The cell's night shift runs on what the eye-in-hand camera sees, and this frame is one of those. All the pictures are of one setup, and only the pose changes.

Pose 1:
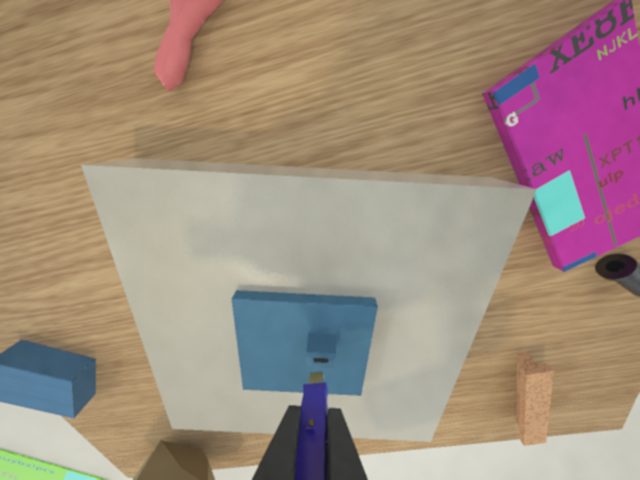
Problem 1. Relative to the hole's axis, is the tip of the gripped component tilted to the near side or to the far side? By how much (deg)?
0 degrees
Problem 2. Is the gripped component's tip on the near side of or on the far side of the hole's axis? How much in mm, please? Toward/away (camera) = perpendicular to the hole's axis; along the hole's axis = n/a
Far side, 2.7 mm
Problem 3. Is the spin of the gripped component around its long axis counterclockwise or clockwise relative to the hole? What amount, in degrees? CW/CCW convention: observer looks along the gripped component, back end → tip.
Counterclockwise, 13 degrees
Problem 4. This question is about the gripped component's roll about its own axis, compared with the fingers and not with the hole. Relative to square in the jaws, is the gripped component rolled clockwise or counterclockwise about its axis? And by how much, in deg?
Counterclockwise, 13 degrees
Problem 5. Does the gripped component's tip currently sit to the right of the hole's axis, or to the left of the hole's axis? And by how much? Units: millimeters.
Left, 1.6 mm
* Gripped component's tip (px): (316, 373)
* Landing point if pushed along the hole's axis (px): (316, 365)

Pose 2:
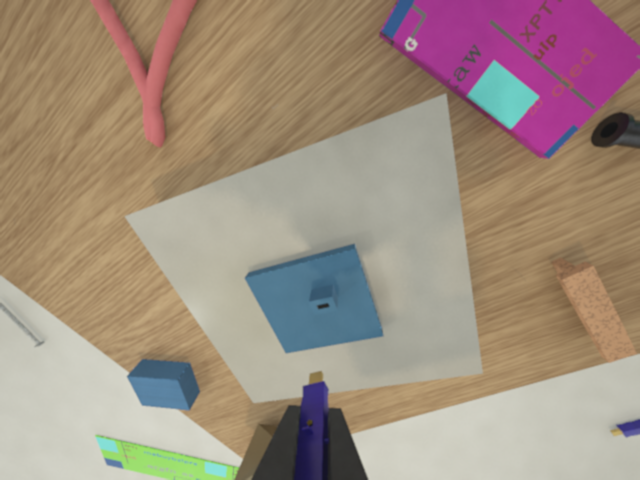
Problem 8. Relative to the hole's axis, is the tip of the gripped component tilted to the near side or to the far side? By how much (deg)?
Far side, 1 degree
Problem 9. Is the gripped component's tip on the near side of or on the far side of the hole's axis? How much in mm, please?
Far side, 10.0 mm
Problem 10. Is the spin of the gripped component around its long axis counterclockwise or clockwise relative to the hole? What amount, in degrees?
Counterclockwise, 2 degrees
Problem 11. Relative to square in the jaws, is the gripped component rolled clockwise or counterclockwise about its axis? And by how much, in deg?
Counterclockwise, 24 degrees
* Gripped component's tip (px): (316, 373)
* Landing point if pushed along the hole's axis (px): (322, 322)

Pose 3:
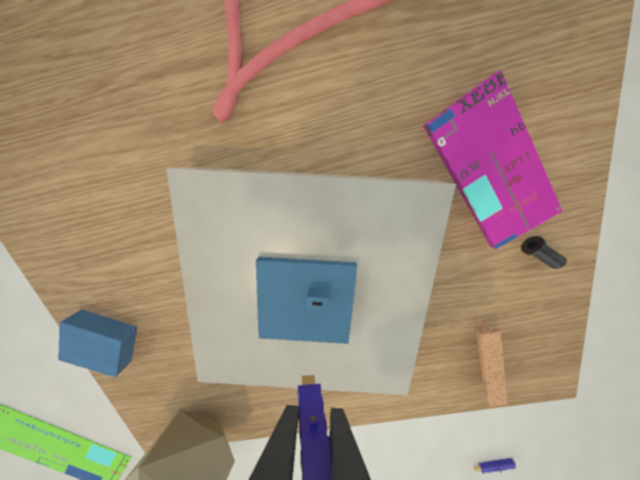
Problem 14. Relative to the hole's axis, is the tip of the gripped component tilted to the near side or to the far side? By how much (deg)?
Far side, 3 degrees
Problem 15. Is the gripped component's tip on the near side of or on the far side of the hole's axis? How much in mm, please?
Far side, 3.5 mm
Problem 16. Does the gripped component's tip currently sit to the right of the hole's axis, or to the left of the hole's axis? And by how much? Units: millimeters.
Left, 1.7 mm
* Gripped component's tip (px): (307, 376)
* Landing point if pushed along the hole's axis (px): (313, 308)

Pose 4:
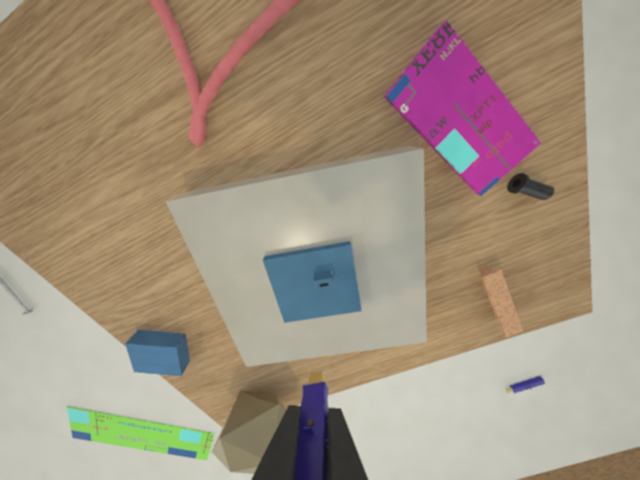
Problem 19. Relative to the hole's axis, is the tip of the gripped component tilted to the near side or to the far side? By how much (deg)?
Far side, 1 degree
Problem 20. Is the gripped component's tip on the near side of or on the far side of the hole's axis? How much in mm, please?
Near side, 4.8 mm
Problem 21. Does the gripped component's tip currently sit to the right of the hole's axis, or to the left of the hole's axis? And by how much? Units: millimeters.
Left, 3.5 mm
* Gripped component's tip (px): (316, 373)
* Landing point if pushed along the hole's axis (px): (318, 278)

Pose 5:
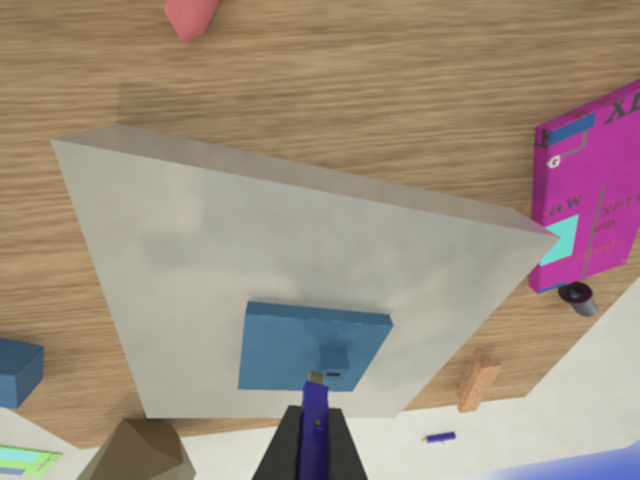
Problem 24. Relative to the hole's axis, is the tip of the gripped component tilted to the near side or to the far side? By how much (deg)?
Far side, 10 degrees
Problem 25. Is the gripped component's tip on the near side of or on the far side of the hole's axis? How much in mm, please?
Near side, 3.4 mm
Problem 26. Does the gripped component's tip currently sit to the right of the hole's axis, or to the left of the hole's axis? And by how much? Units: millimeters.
Left, 6.3 mm
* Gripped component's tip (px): (316, 373)
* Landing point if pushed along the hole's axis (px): (316, 371)

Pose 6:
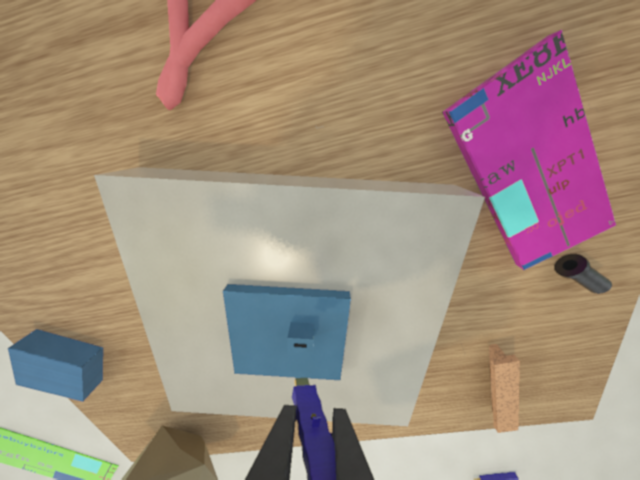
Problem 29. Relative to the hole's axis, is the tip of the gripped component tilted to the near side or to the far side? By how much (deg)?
Far side, 14 degrees
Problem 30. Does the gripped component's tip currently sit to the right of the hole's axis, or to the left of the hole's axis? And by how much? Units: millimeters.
Right, 2.0 mm
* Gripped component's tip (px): (301, 379)
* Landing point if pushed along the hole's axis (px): (304, 345)

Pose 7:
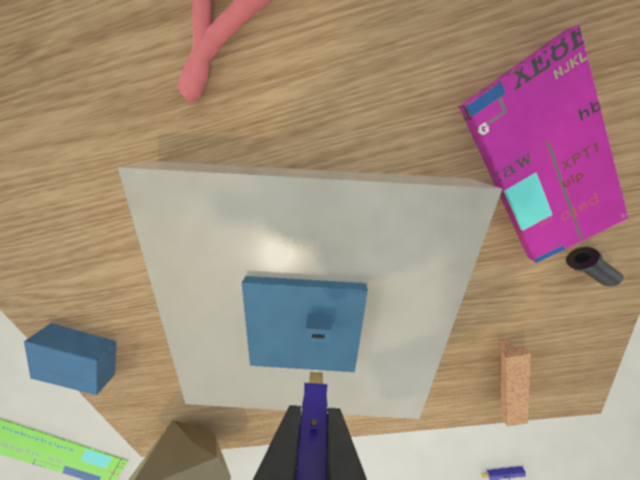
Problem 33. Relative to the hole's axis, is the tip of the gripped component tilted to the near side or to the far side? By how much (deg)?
0 degrees
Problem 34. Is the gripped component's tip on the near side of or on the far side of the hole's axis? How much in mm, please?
0.0 mm
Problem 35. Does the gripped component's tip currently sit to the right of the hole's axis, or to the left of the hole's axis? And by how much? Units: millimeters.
0.0 mm
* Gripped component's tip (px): (316, 373)
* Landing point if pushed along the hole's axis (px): (318, 336)

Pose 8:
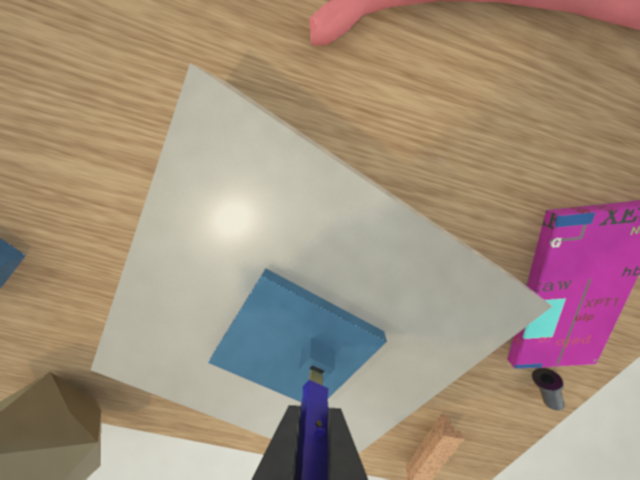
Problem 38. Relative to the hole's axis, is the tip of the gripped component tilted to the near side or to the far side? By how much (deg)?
0 degrees
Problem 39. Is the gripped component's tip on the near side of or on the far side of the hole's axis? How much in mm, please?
0.0 mm
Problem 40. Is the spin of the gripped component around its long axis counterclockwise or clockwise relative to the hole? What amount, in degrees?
0 degrees
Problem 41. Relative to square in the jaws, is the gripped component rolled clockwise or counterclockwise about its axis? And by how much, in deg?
Clockwise, 29 degrees
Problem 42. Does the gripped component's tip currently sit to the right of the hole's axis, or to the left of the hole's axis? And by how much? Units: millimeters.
Left, 0.2 mm
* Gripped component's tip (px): (316, 373)
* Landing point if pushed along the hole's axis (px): (316, 369)
